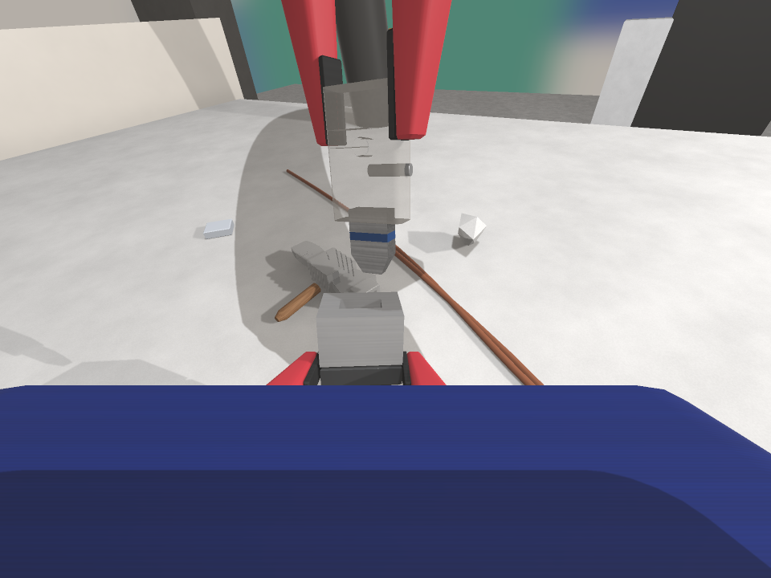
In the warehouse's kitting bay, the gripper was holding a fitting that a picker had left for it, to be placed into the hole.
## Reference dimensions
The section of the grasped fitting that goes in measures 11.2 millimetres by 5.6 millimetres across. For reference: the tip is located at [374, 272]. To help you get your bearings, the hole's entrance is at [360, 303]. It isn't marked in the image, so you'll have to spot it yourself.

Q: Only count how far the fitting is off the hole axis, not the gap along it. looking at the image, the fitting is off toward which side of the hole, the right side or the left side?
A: the right side
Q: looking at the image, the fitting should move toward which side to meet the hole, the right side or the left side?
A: the left side
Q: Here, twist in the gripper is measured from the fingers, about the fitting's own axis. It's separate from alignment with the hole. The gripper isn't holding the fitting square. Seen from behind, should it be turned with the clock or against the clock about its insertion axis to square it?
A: It should be turned with the clock.
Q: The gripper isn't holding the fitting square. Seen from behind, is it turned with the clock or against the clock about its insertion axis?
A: It's turned against the clock.
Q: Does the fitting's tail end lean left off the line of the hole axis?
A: Yes
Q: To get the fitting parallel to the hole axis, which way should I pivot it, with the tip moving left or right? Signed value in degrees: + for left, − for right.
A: +2
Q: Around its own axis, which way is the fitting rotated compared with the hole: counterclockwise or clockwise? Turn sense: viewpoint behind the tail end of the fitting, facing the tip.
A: Clockwise
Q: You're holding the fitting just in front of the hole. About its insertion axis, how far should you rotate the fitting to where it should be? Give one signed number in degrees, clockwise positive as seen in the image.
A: -27°
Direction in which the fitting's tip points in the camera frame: [0.03, 0.93, 0.37]
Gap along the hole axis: 10.4 mm
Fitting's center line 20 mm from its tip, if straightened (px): [373, 200]
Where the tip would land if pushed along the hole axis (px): [374, 305]
